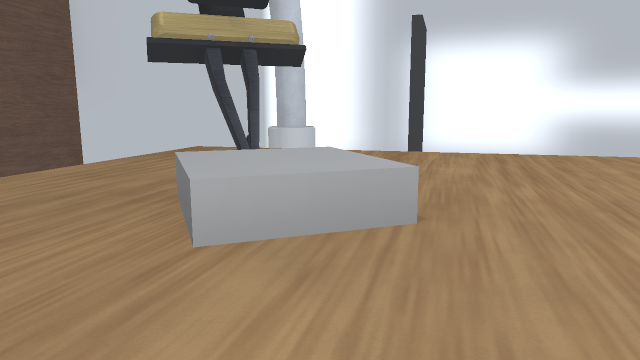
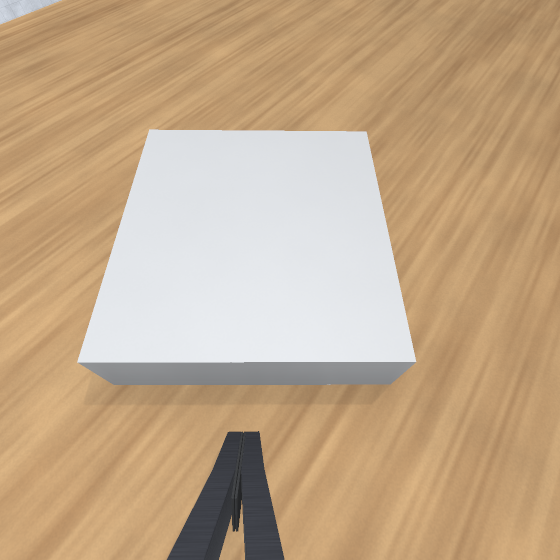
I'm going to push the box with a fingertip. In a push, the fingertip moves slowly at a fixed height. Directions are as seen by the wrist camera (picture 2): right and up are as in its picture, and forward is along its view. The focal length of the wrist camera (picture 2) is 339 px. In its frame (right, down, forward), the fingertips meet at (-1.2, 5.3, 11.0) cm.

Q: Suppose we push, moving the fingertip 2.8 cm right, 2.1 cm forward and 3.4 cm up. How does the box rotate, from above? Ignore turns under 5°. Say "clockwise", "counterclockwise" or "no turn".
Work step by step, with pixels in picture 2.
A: The push goes from (243, 445) to (321, 329).
In picture 2, it goes mostly up.
The center of mass is at (255, 242).
The push's line passes right of the center of mass.
Pushing up, right of the center of mass, turns it counterclockwise.
Answer: counterclockwise

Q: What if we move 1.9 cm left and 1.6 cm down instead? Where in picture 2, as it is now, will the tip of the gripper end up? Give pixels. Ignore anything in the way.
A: (186, 494)

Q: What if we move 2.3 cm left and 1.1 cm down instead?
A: (173, 477)

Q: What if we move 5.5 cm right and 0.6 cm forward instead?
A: (408, 437)

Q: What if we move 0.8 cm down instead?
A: (243, 470)
